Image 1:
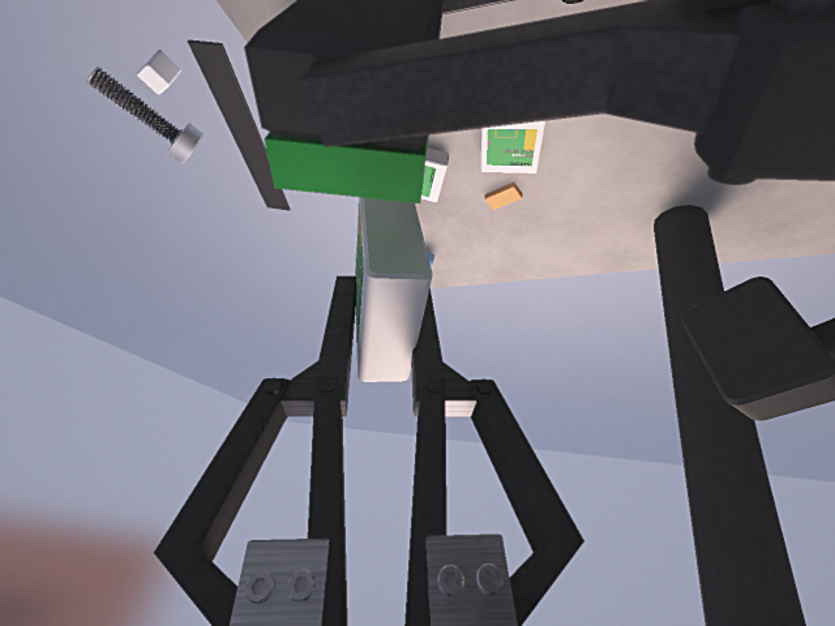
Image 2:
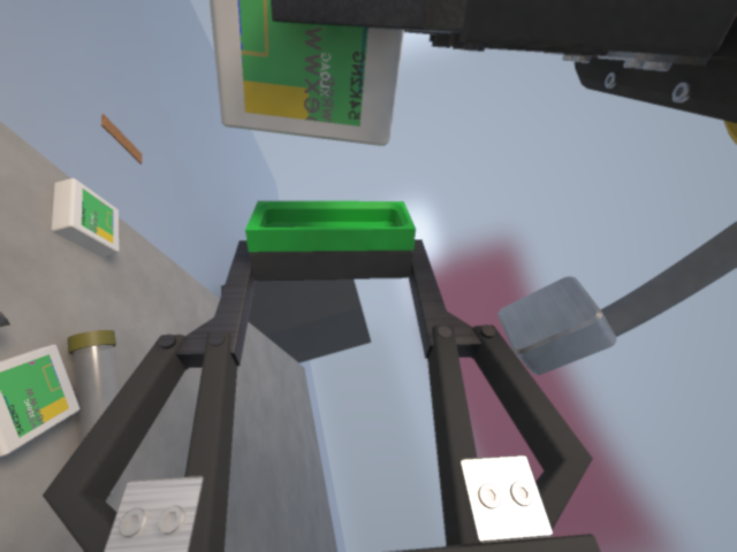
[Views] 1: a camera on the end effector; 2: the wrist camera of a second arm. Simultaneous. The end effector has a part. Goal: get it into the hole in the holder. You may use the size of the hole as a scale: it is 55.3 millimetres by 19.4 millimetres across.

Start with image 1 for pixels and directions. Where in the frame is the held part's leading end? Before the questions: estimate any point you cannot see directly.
(391, 219)
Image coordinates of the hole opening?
(373, 123)
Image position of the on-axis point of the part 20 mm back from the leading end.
(385, 269)
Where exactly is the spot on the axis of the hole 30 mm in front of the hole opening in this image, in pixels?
(373, 227)
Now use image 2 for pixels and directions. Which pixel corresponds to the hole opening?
(332, 213)
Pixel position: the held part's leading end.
(309, 133)
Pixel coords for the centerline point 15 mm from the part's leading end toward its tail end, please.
(310, 82)
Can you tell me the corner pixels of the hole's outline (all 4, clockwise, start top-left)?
(265, 204), (396, 204), (405, 224), (257, 225)
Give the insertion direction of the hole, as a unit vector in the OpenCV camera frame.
[-0.04, 0.83, 0.56]
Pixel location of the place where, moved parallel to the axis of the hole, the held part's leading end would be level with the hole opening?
(313, 218)
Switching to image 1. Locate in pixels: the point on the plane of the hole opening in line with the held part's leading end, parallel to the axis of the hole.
(395, 113)
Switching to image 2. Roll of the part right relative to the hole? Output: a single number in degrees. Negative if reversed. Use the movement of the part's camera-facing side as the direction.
-12
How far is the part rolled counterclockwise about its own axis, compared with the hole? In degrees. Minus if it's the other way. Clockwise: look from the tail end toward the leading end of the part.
-12
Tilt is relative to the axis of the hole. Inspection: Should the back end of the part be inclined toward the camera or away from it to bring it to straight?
The back end should be inclined 4° toward the camera.
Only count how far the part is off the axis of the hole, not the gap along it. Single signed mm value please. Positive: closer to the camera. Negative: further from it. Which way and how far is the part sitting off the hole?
4.3
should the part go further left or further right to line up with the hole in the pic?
further right
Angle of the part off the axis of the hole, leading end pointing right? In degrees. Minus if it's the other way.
-4
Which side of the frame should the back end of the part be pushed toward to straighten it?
Left
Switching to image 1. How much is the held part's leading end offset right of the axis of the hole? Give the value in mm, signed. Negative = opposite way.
+5.3
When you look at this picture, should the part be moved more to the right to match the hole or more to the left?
left
